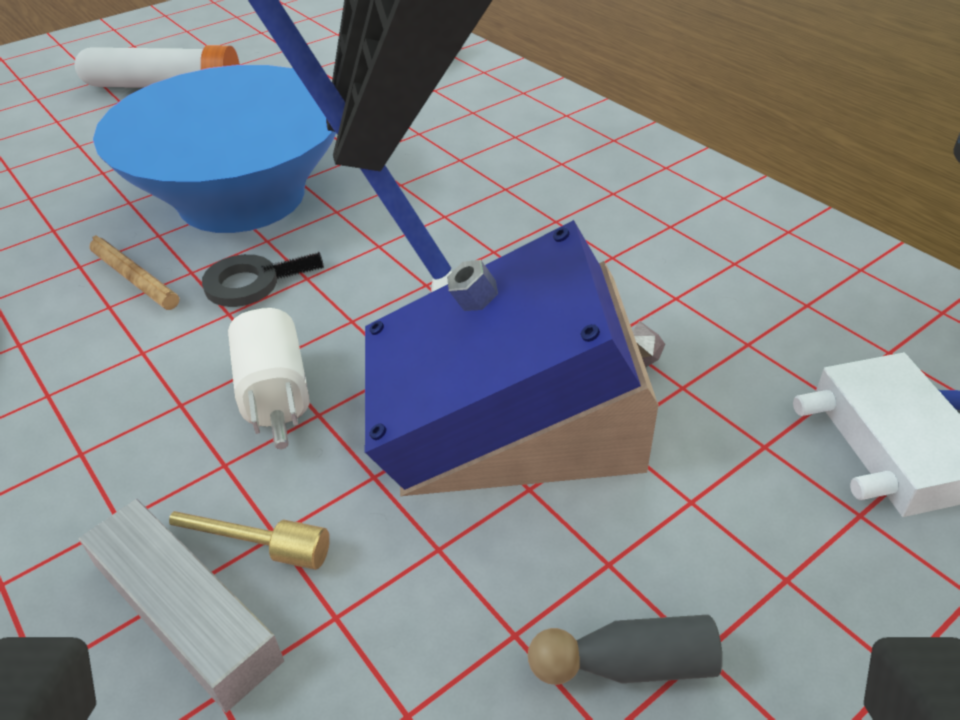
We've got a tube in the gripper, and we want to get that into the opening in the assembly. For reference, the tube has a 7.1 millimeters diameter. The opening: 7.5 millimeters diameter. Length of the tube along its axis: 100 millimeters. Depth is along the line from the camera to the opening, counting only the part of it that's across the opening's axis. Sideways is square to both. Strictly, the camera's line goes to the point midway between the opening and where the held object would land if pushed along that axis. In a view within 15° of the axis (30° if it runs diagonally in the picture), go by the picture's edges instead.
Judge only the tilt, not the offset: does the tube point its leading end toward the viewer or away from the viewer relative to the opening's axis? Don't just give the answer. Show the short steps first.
Leading end at (442, 272)
50 mm back along its center line: (359, 146)
If it were straight, that would be at (354, 157)
The difference has a component of 7.9 px away from the viewer
At about 1.38 px/mm, that's 7.9 / 1.38 = 5.7 mm
Its rear end leans asin(5.7 / 50) = 7° that way, so its leading end points toward the viewer
Final answer: Toward
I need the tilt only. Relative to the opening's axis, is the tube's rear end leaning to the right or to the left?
Right
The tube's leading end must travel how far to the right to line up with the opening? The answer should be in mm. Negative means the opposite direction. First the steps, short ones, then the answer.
Leading end at (442, 272), opening at (464, 274)
Gap along the axis ≈ 5.1 mm
Pushed straight in, it lands at (449, 282)
Its miss has a component of 16.6 px to the left
Scale that way ≈ 3.0 px/mm
Offset = 16.6 / 3.0 = 5.5 mm
Final answer: 5.5
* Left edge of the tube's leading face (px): (433, 278)
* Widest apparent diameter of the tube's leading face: 21 px
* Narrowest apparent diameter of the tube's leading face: 9 px
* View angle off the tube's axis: 64 degrees
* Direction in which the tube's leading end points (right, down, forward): [0.47, 0.70, 0.54]
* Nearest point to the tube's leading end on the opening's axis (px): (456, 264)
